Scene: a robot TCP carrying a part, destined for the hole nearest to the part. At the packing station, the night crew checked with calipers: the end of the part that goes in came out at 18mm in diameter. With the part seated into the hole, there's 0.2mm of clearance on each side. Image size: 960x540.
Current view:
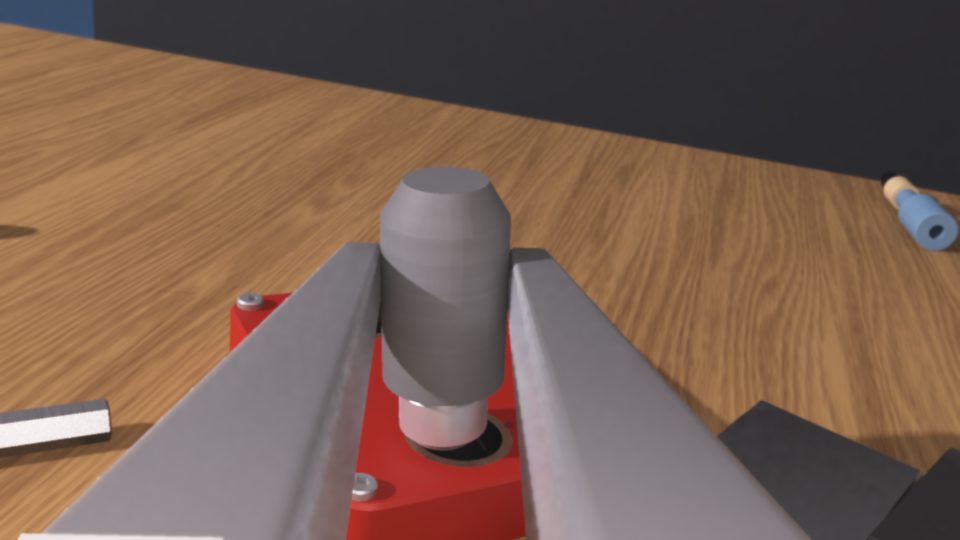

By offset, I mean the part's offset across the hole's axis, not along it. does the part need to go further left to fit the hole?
no
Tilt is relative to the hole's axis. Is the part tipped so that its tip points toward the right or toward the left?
Its tip points toward the right.
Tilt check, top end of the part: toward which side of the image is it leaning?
Left
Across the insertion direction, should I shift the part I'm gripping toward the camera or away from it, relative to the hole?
I should shift it away from the camera.
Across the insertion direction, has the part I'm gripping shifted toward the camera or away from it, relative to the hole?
It has shifted toward the camera.
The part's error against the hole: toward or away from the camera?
Toward
